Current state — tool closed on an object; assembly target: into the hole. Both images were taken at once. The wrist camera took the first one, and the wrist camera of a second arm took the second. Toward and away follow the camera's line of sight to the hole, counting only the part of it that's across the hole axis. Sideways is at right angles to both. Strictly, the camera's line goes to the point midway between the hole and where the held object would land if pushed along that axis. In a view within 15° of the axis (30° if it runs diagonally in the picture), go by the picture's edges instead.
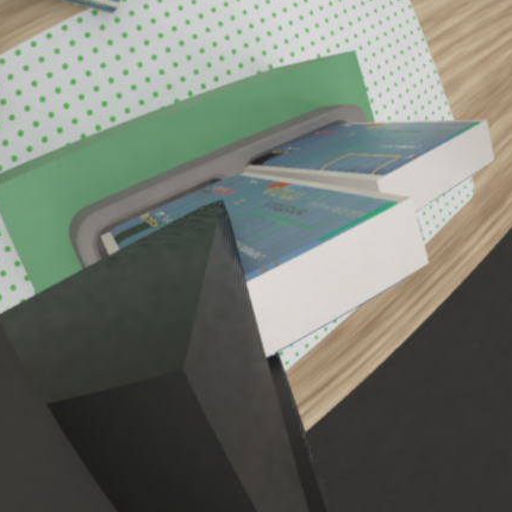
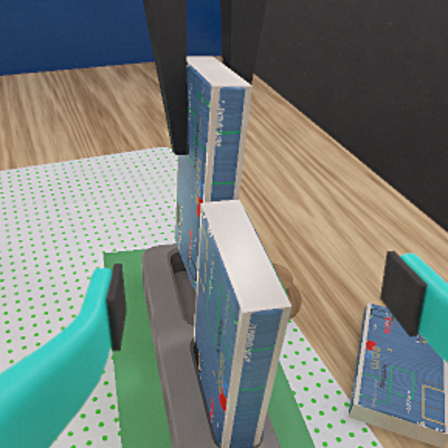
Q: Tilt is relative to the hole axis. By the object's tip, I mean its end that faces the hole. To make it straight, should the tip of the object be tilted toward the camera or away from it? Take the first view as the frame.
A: The tip should be tilted 8° toward the camera.
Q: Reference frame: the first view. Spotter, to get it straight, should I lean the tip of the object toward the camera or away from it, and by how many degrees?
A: Toward the camera, 8°
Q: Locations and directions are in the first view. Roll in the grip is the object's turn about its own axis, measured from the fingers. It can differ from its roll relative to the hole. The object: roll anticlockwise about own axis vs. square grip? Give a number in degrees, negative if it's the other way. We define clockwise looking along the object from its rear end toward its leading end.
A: 1
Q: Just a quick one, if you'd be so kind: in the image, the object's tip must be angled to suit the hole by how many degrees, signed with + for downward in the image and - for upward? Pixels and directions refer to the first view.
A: +3°
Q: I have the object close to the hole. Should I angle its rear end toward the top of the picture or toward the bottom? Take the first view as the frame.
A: Top
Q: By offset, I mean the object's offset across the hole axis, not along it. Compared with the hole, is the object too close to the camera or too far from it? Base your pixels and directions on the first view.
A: Too close
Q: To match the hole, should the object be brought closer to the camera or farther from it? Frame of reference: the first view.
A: Farther
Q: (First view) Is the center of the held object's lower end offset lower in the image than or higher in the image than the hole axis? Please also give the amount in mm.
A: Higher, 2.5 mm
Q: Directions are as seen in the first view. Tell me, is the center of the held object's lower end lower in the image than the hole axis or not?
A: No
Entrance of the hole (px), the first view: (169, 223)
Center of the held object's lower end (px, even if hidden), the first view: (183, 221)
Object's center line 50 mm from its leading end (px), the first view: (223, 245)
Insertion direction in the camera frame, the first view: [-0.51, -0.10, 0.86]
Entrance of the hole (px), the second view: (193, 282)
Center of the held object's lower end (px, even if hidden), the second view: (199, 262)
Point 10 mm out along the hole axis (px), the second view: (193, 270)
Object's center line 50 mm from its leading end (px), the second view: (205, 180)
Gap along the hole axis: 16.3 mm
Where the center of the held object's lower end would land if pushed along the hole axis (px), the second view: (197, 283)
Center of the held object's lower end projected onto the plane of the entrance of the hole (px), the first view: (169, 216)
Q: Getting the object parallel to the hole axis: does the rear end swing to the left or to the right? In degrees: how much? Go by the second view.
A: Left, 1°
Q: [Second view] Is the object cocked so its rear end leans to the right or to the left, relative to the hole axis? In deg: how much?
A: Right, 1°
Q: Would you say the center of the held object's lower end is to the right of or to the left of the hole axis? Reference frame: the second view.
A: Right
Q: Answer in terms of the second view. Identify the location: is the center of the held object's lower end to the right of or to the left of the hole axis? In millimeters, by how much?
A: Right, 2.7 mm
